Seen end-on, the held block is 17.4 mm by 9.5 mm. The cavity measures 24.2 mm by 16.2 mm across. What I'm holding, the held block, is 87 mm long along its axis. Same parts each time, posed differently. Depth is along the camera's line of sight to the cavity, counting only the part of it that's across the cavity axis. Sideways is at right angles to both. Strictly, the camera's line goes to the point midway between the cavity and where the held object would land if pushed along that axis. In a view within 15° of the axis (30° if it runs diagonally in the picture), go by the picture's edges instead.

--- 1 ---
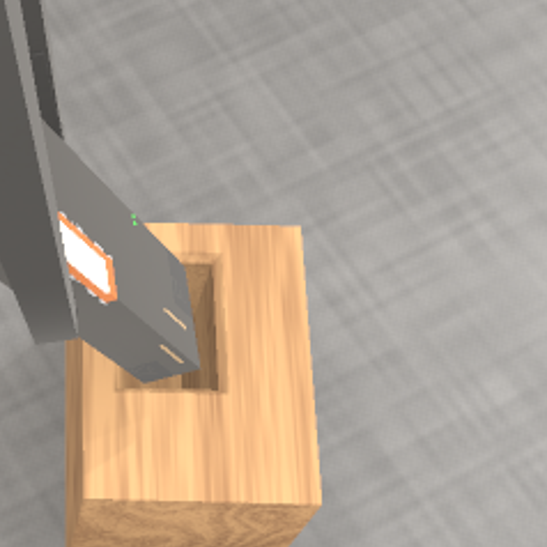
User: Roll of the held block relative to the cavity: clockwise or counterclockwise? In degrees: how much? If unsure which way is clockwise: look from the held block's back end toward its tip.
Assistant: Counterclockwise, 6 deg

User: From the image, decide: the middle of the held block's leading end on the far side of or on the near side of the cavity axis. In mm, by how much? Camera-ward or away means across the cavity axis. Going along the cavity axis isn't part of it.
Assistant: Near side, 5.9 mm

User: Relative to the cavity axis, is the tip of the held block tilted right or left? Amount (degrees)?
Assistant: Right, 24 deg

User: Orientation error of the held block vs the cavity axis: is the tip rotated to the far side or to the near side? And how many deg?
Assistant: Far side, 19 deg
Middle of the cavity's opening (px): (168, 320)

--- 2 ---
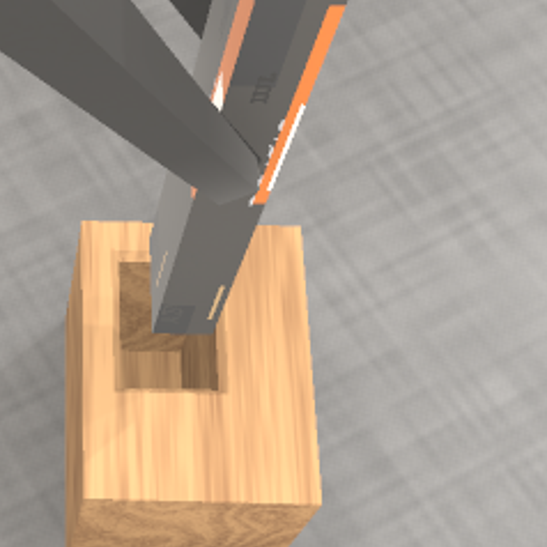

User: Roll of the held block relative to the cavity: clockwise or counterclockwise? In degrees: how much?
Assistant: 0 deg

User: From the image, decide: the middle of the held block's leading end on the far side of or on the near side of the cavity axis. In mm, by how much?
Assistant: 0.0 mm

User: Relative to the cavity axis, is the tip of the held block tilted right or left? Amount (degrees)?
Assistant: 0 deg

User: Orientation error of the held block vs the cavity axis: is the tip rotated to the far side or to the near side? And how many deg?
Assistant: 0 deg
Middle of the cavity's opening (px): (168, 320)

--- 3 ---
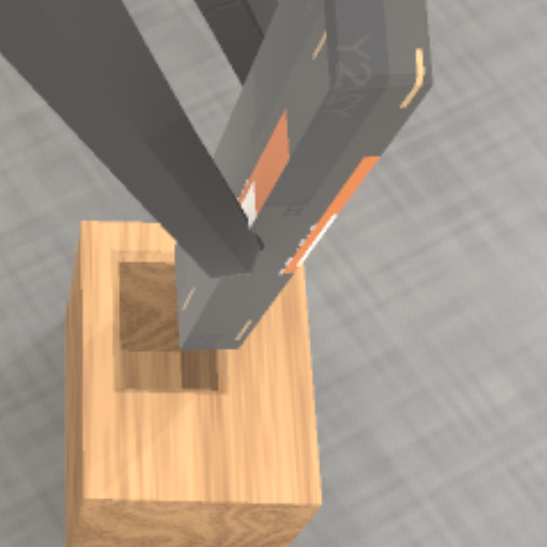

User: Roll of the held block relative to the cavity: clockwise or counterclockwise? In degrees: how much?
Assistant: Counterclockwise, 3 deg

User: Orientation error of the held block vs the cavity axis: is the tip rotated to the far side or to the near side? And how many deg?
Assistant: Far side, 11 deg
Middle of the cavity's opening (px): (168, 320)

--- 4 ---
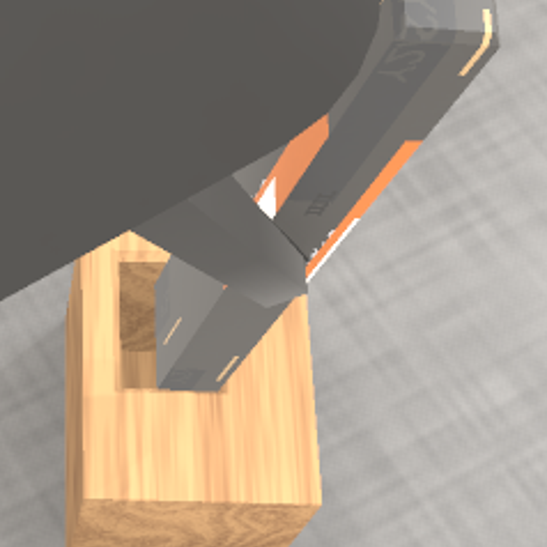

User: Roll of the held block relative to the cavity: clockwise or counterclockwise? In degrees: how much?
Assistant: Counterclockwise, 1 deg

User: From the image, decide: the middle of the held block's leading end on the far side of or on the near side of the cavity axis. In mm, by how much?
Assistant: Near side, 9.9 mm

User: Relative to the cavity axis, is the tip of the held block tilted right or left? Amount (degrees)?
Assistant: Left, 6 deg

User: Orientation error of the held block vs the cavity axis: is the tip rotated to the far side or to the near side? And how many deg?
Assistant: Far side, 3 deg
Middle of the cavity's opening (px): (168, 320)

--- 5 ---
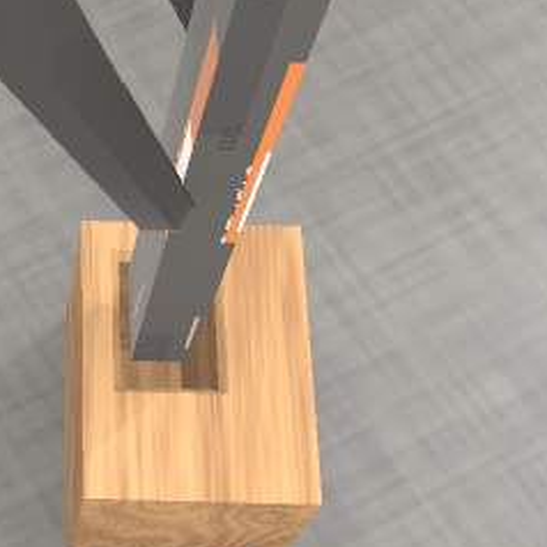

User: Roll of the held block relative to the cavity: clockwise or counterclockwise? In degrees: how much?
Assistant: 0 deg

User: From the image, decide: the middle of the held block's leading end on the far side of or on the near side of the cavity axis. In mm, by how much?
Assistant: Near side, 2.2 mm

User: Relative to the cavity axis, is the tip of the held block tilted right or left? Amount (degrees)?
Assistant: 0 deg

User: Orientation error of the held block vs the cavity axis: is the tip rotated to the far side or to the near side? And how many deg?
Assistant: 0 deg
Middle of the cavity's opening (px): (168, 320)

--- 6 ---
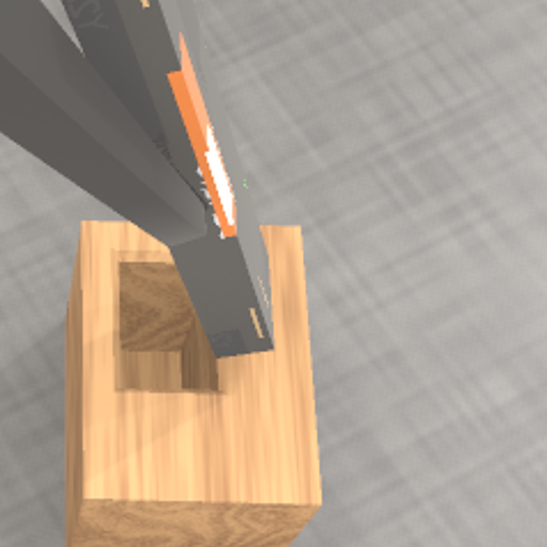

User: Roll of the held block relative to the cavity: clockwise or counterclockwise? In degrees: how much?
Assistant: 0 deg

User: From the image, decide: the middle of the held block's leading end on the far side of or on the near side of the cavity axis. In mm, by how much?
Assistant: Far side, 4.7 mm

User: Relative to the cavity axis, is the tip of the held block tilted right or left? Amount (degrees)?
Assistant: Right, 20 deg
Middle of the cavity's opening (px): (168, 320)

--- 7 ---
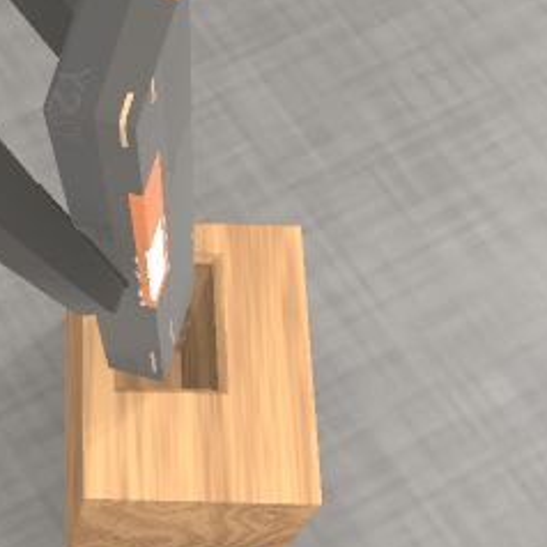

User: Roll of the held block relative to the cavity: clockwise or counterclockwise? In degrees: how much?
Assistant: Clockwise, 18 deg

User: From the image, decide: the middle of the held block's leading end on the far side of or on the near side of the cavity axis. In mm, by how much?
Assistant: Near side, 3.7 mm

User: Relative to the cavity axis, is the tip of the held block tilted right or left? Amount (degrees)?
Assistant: Right, 8 deg

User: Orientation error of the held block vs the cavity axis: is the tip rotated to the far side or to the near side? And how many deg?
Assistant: Far side, 12 deg
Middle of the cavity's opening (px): (168, 320)

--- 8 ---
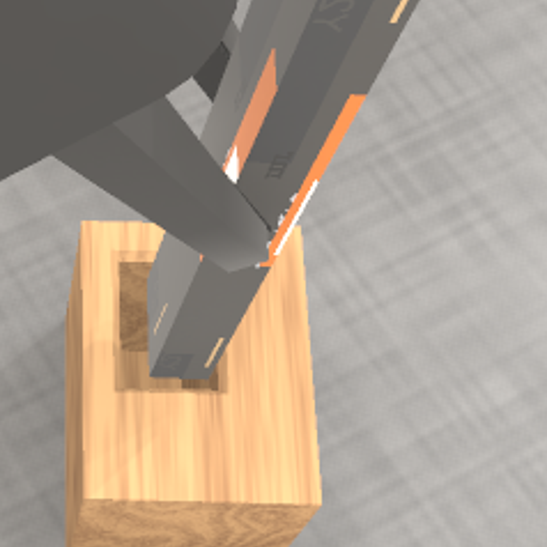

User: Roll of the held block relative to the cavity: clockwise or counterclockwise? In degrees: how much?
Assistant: 0 deg

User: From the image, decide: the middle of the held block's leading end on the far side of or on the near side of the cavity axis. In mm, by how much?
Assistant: Near side, 5.5 mm

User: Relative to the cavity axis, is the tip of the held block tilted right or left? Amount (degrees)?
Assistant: Left, 3 deg

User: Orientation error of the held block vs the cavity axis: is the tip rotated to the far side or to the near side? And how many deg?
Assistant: Far side, 1 deg
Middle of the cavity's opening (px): (168, 320)
